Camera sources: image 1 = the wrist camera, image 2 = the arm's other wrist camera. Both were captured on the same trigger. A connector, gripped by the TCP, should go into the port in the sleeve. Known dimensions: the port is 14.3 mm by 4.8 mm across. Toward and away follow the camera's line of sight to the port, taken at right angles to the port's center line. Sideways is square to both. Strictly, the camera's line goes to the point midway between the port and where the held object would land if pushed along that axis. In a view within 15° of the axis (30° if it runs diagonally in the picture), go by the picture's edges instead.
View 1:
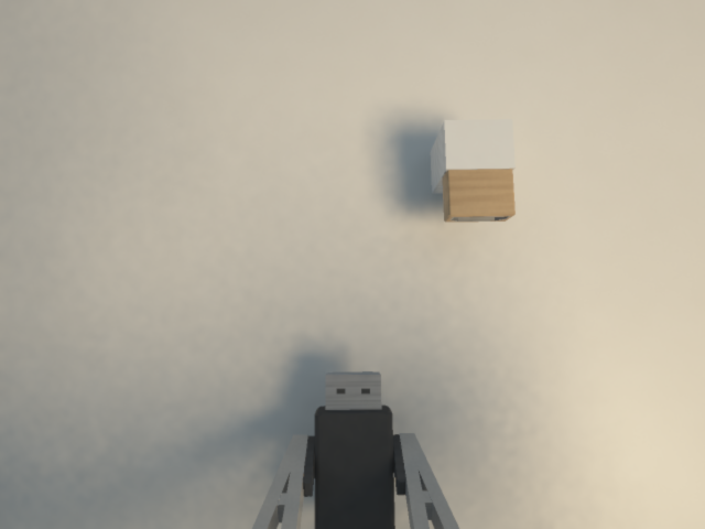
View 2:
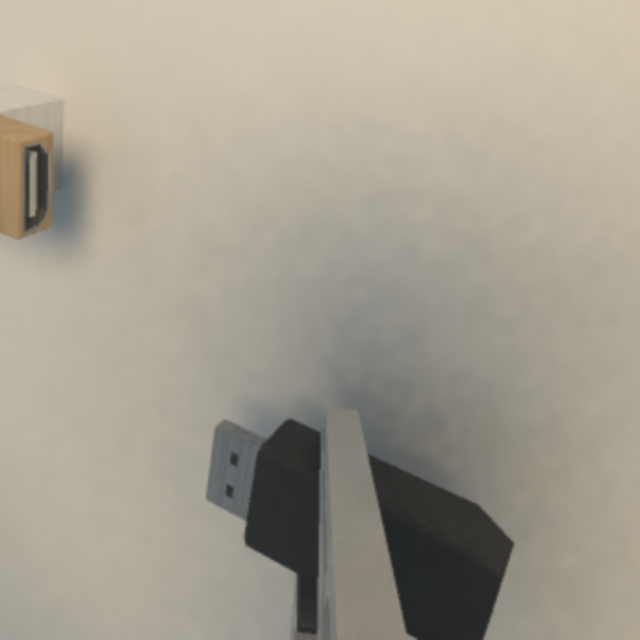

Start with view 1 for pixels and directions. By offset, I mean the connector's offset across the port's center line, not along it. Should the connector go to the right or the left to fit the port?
It should go to the right.
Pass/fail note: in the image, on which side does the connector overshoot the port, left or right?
Left
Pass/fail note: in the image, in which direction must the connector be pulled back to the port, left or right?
Right
